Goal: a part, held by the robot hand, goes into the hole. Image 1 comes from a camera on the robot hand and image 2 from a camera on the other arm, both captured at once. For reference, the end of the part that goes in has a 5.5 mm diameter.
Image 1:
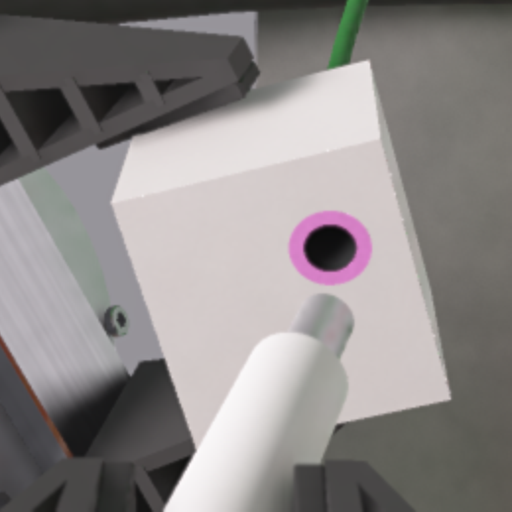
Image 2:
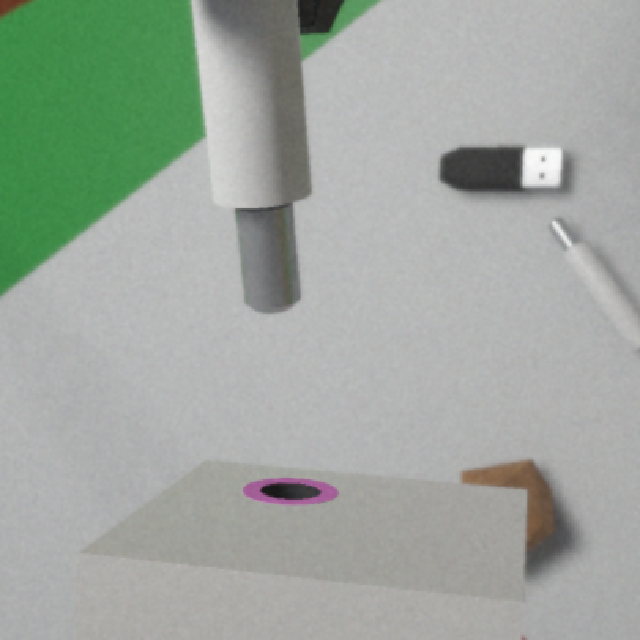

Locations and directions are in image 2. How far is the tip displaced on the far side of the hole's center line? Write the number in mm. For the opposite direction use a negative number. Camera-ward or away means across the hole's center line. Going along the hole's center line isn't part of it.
0.7

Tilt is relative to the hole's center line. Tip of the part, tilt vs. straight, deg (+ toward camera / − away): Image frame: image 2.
-14°

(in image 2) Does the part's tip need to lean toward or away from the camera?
It needs to lean toward the camera.

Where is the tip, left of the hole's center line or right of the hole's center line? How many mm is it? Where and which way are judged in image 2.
2.4 mm left

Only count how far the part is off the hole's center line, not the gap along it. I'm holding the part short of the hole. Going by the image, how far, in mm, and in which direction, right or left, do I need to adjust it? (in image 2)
2.4 mm, right

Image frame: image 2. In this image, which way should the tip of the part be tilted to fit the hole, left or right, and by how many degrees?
Left, 7 degrees

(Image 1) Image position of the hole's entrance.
(330, 248)

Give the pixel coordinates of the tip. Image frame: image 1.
(328, 314)

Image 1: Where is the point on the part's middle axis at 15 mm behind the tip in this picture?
(285, 404)

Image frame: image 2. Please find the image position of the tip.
(273, 306)

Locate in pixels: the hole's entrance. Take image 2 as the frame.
(290, 491)

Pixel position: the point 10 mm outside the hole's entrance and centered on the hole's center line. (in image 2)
(295, 388)

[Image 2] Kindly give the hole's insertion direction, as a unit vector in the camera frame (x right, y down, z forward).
[-0.04, 1.00, 0.05]

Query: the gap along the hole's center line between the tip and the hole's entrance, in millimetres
17.8

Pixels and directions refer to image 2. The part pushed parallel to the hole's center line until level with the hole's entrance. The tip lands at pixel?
(266, 488)

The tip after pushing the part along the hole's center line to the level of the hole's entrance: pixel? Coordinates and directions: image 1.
(325, 228)
